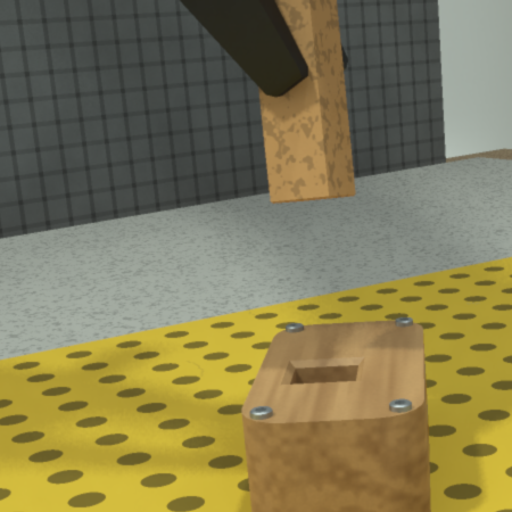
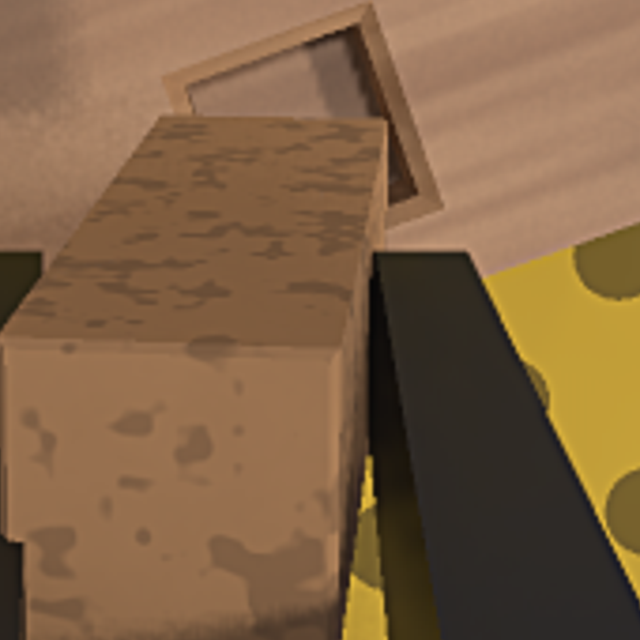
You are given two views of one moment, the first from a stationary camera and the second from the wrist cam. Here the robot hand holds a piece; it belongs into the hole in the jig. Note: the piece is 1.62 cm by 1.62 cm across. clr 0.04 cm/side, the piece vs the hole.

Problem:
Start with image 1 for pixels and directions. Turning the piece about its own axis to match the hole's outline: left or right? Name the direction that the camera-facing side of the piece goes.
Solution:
right
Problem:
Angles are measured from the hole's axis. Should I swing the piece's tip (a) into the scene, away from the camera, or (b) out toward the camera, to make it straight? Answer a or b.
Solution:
a
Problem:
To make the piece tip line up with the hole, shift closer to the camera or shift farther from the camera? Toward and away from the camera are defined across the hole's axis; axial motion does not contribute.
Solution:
closer
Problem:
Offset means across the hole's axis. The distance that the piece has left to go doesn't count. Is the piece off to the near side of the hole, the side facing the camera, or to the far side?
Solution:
far
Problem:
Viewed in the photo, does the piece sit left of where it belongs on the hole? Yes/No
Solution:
No
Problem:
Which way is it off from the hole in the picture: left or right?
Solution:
Right
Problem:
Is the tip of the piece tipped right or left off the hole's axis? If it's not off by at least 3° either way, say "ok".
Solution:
ok
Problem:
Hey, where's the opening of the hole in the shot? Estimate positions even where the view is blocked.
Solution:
[323, 370]
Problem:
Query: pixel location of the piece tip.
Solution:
[313, 199]
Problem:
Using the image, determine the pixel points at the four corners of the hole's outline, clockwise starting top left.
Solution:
[294, 362], [358, 358], [354, 379], [287, 382]
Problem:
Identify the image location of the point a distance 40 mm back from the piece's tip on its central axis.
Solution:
[297, 39]
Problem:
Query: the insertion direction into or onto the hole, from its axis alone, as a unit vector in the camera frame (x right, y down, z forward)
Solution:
[0.06, 0.97, 0.25]
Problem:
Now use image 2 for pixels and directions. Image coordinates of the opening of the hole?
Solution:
[303, 142]
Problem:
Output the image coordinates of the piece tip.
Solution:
[273, 226]
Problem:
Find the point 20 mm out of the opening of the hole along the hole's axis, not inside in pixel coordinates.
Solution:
[318, 168]
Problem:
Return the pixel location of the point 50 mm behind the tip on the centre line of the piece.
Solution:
[186, 456]
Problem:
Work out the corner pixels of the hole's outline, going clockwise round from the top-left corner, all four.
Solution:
[184, 87], [360, 23], [421, 197], [246, 260]
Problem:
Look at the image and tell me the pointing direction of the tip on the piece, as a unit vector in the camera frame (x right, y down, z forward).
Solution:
[0.15, -0.20, 0.97]
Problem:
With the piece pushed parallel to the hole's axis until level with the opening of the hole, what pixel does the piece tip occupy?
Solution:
[249, 157]
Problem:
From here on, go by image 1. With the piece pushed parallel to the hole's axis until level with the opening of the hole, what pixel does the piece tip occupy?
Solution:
[326, 364]
